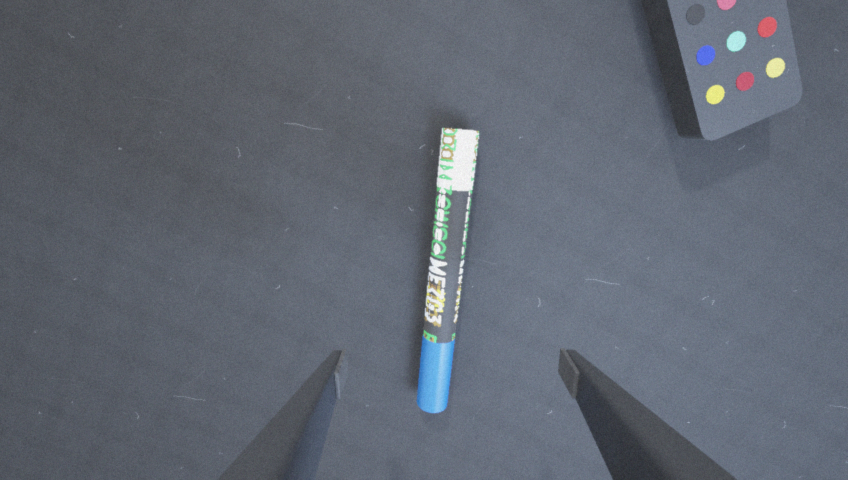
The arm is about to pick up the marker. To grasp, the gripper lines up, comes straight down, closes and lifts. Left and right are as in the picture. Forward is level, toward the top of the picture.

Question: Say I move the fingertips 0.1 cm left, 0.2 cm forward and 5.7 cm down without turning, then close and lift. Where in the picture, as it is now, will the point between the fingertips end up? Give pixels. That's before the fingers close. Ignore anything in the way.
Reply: (442, 290)

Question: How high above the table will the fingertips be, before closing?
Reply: 0.6 cm

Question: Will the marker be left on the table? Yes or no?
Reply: No

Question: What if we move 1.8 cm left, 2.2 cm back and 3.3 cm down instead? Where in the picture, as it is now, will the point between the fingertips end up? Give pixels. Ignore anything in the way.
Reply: (408, 361)

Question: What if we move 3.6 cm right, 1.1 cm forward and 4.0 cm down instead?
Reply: (527, 288)

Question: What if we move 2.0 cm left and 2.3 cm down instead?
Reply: (400, 328)

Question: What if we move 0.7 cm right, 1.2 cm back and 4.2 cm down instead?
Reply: (460, 331)

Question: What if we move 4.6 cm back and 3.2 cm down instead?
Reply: (446, 407)

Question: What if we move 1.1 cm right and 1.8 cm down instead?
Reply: (476, 334)
